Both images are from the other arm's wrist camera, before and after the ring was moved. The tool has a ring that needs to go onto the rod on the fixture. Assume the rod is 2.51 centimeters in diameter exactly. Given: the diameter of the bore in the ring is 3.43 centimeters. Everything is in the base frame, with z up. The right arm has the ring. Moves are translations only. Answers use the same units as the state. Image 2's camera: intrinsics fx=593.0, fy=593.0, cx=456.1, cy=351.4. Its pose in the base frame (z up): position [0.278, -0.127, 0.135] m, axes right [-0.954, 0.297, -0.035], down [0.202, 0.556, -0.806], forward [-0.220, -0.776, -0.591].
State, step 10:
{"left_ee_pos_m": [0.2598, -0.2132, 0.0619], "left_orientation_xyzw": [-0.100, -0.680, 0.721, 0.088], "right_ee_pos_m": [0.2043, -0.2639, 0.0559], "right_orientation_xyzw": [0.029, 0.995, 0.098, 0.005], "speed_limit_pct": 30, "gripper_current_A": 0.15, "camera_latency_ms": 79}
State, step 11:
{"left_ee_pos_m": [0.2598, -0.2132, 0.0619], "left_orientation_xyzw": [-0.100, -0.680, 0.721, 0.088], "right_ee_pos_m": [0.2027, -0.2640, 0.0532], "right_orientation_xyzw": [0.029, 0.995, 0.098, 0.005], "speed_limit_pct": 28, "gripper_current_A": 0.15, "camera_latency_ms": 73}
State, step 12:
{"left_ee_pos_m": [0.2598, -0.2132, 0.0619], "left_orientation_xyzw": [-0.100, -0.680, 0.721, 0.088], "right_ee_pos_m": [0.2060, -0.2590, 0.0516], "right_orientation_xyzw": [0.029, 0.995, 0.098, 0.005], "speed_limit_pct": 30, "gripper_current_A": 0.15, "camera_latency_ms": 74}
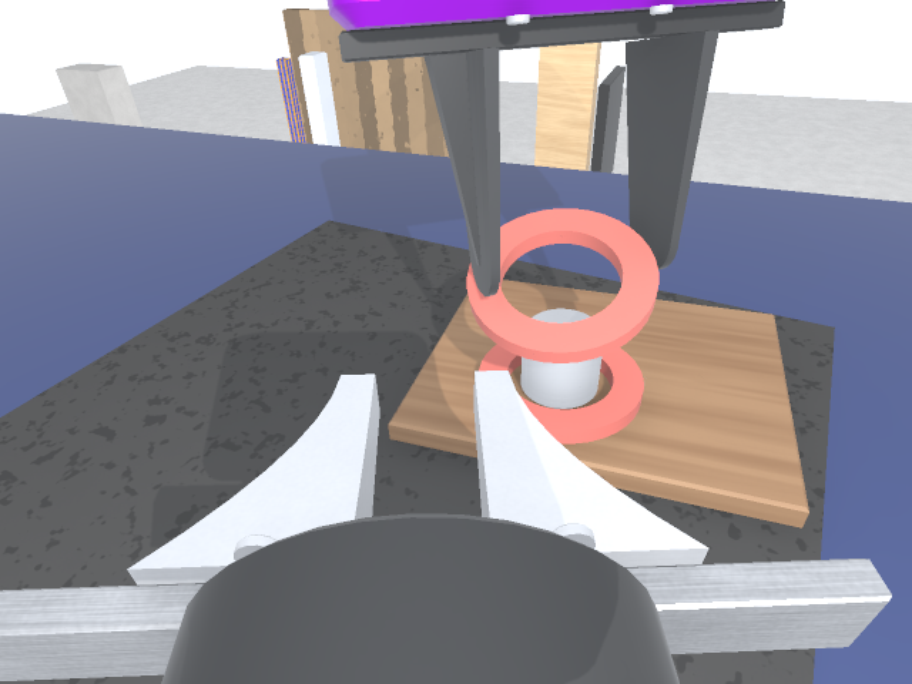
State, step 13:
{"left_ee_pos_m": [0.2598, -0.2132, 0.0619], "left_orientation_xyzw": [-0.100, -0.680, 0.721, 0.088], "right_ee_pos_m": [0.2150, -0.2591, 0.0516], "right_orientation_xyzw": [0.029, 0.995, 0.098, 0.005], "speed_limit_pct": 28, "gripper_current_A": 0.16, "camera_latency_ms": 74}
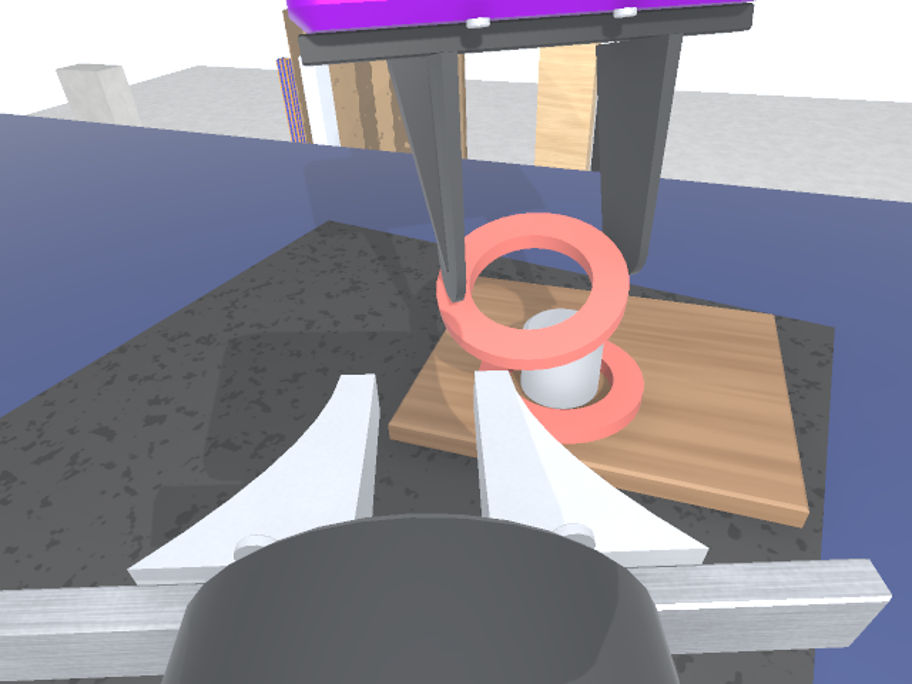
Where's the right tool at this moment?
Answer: [0.2150, -0.2591, 0.0516]
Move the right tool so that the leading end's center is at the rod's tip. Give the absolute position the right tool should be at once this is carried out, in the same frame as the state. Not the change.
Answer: [0.2027, -0.2608, 0.0356]
